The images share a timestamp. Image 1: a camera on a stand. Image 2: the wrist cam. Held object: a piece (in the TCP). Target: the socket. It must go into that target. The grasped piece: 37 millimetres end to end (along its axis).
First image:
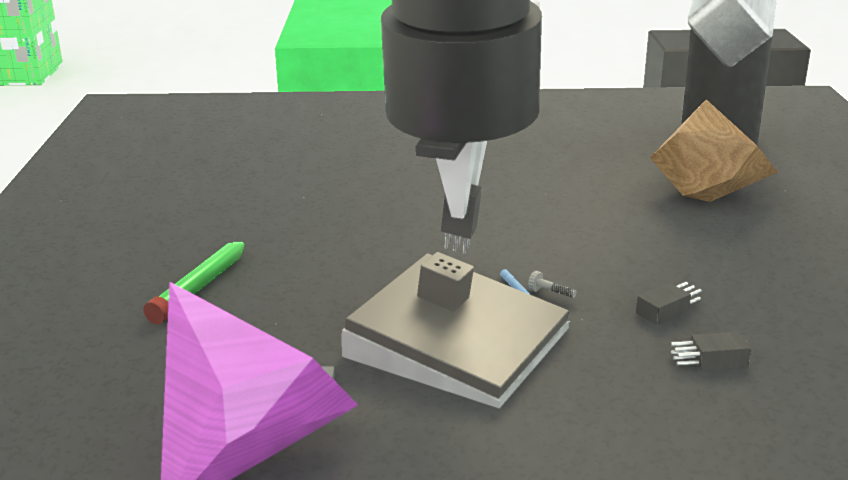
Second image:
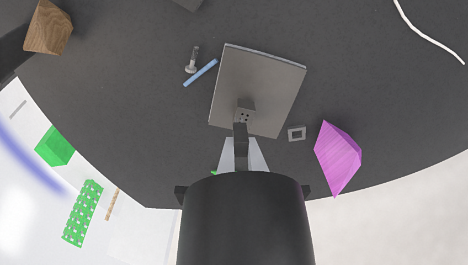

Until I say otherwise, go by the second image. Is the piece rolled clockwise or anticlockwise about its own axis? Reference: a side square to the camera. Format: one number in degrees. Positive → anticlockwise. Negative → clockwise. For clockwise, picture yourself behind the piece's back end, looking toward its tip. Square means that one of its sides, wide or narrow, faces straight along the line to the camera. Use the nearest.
-7
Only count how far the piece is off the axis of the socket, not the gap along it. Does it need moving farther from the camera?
Yes.
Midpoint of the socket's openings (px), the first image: (447, 265)
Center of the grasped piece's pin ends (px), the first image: (456, 247)
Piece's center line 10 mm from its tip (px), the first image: (458, 232)
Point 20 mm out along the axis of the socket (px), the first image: (452, 233)
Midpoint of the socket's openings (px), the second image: (243, 119)
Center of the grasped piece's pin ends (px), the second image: (238, 122)
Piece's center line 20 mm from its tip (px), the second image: (239, 136)
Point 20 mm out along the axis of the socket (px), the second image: (244, 131)
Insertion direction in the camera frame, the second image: [0.06, -0.60, 0.80]
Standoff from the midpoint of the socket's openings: 9.1 mm
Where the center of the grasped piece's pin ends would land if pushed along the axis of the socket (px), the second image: (238, 117)
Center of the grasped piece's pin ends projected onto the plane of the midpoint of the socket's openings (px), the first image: (454, 262)
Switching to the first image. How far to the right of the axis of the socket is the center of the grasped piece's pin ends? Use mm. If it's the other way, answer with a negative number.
3.2
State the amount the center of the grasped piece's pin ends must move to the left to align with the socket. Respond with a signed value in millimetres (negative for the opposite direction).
3.2
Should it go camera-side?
Yes.
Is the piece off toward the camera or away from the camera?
away from the camera
